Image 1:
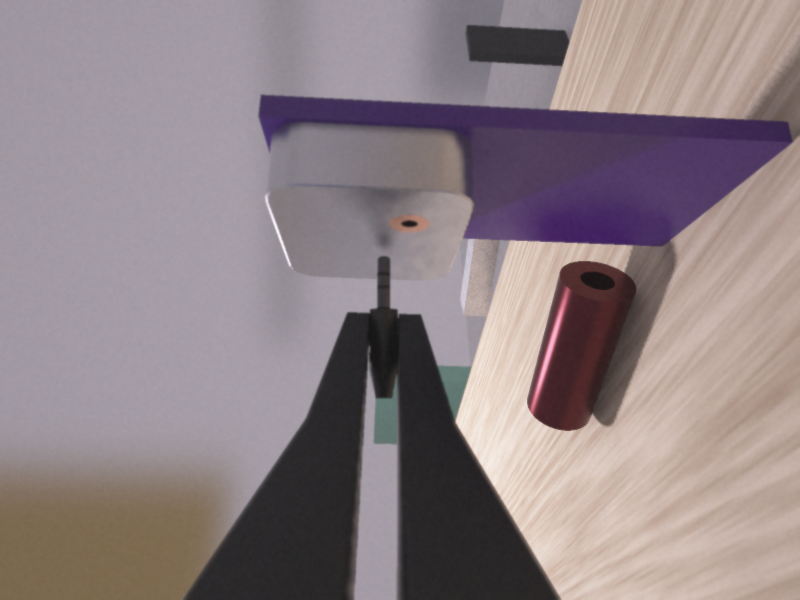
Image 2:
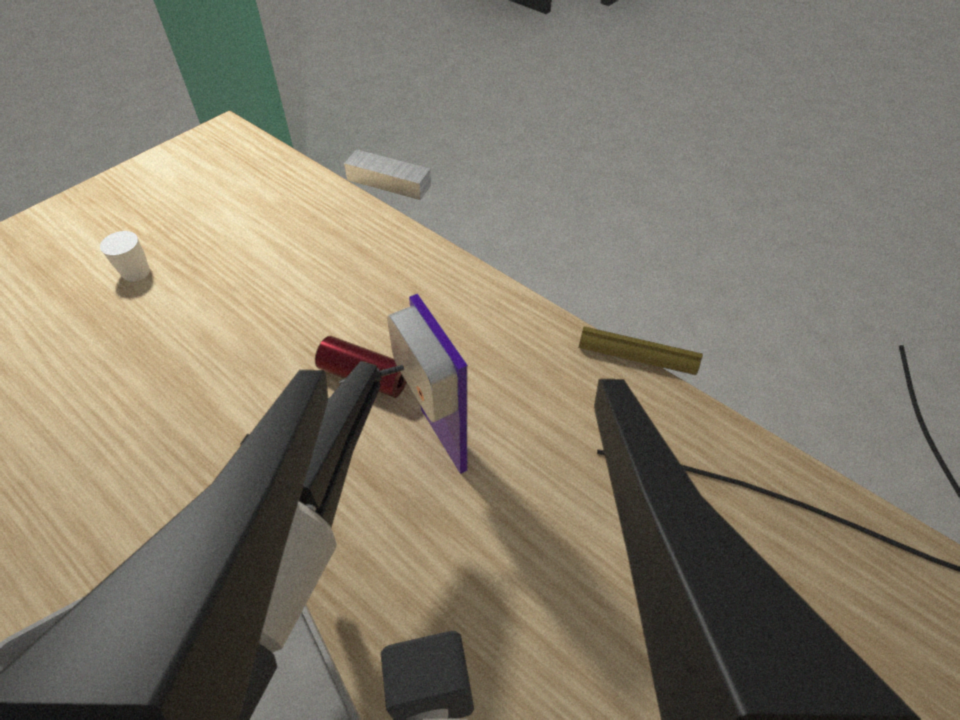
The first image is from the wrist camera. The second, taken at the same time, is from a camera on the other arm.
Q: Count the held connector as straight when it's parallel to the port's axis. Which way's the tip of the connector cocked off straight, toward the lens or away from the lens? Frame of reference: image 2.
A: Toward
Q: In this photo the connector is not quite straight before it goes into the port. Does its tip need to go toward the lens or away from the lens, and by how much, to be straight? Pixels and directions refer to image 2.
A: Away from the lens, 7°
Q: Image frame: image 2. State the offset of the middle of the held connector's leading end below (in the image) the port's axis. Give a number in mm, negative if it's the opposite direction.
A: -17.5
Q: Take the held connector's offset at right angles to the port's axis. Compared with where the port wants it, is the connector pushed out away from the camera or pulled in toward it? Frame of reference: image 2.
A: Pushed out
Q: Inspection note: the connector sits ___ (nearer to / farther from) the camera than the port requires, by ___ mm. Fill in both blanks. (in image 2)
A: Farther from, 5.2 mm
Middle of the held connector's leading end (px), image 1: (383, 257)
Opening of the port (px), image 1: (409, 223)
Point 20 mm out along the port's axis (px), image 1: (408, 304)
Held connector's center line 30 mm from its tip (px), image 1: (383, 371)
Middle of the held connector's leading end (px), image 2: (403, 367)
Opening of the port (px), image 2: (420, 393)
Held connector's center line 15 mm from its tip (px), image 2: (378, 374)
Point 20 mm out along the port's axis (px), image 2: (388, 408)
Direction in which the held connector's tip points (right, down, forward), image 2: [0.94, -0.27, 0.19]
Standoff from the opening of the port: 1.6 mm
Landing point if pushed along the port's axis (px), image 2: (406, 366)
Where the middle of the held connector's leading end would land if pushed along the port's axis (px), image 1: (384, 251)
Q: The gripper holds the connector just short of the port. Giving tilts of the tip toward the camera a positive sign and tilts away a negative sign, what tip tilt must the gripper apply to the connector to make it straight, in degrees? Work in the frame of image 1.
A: -11°
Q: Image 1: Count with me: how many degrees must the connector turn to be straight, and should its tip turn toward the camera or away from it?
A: 11 degrees, away from the camera.
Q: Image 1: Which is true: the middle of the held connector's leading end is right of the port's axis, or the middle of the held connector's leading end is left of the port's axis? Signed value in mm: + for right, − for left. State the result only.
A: -6.2
